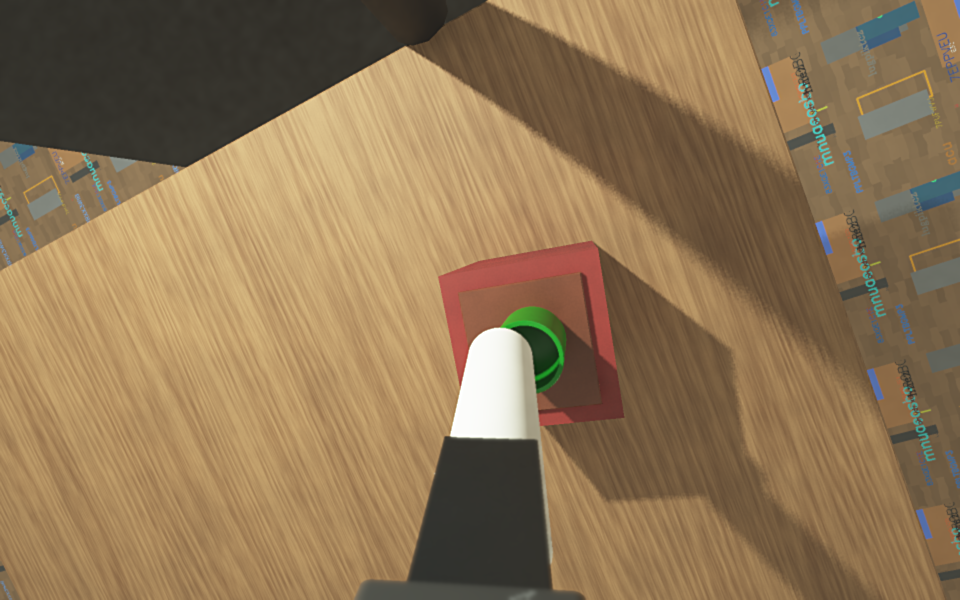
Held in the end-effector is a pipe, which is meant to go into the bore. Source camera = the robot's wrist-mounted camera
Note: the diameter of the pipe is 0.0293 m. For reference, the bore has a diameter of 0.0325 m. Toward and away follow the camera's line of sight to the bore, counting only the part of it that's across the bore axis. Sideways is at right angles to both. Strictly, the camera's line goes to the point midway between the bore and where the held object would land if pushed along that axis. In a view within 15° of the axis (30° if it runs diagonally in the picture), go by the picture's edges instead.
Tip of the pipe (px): (500, 358)
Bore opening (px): (525, 358)
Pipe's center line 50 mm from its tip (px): (497, 413)
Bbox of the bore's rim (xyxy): [492, 325, 559, 390]
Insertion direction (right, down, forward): [0.20, -0.16, 0.97]
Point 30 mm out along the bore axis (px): (517, 378)
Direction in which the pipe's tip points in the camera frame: [0.06, -0.28, 0.96]
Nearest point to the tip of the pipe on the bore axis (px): (522, 366)
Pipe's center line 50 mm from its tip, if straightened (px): (478, 396)
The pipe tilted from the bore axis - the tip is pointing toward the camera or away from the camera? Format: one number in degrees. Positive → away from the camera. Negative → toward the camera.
-3.5
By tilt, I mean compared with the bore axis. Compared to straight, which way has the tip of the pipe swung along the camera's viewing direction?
Toward the camera
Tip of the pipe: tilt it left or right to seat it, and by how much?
Right by 10.0°
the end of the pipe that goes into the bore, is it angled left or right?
left
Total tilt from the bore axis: 10.5°
